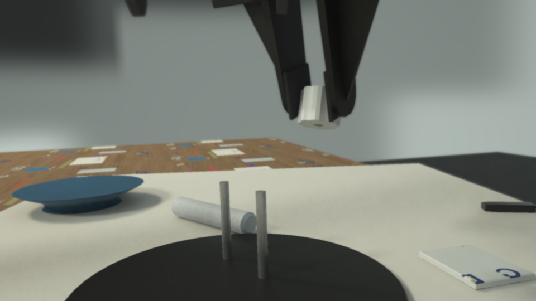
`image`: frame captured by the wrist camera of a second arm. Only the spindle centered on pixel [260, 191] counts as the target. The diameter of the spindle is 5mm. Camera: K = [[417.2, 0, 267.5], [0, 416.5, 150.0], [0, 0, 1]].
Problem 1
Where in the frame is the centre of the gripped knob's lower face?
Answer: (318, 125)

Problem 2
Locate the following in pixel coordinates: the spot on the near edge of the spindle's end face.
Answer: (260, 192)

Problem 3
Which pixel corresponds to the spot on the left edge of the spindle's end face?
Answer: (255, 191)

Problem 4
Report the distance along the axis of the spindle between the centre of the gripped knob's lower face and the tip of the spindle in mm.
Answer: 29.8 mm

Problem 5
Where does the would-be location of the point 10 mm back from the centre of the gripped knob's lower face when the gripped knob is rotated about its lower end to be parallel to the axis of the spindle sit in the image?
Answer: (318, 105)

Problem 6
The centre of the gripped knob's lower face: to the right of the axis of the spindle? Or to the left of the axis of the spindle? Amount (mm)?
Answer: 28.8 mm right

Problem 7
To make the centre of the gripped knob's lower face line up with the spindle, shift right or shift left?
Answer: Left

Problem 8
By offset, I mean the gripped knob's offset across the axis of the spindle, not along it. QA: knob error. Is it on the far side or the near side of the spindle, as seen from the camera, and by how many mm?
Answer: Far side, 15.0 mm

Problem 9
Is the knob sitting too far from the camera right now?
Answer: Yes

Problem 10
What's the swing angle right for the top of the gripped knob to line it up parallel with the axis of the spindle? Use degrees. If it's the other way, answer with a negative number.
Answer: -8

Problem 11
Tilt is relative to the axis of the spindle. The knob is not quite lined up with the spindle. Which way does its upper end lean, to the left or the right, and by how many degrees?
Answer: To the right, 8°

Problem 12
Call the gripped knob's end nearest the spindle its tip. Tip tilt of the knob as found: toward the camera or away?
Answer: As found, the tip is tilted 16° toward the camera.
